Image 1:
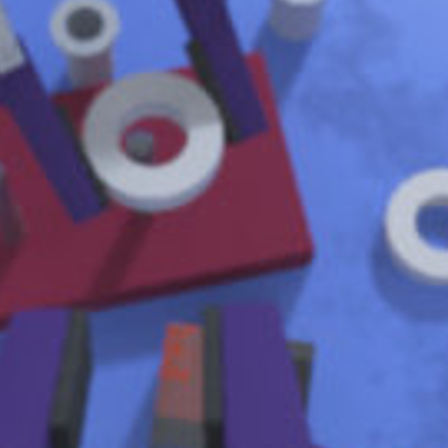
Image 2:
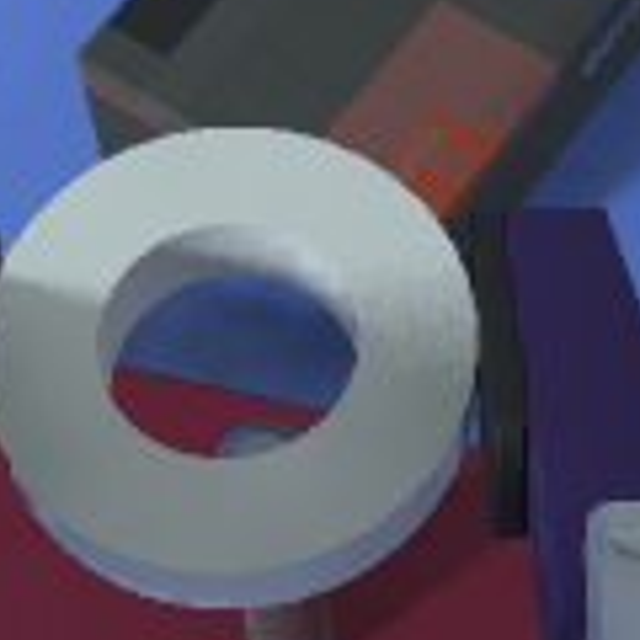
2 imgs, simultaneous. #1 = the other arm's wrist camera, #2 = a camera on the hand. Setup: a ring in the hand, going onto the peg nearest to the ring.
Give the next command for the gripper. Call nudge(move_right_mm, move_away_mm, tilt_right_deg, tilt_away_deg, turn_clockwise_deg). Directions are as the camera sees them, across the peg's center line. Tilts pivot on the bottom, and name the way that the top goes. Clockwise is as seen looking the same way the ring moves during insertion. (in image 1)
nudge(-3.5, 3.7, 0, 0, 0)
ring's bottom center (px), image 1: (154, 147)
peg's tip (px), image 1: (139, 140)
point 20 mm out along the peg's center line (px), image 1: (135, 100)
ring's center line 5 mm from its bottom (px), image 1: (153, 138)
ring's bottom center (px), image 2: (235, 385)
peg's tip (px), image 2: (262, 459)
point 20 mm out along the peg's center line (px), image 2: (241, 332)
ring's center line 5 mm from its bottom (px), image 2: (230, 354)
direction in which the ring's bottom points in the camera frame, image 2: [0.05, 0.43, 0.90]
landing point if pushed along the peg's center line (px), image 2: (238, 400)
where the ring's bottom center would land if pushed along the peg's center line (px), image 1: (154, 152)
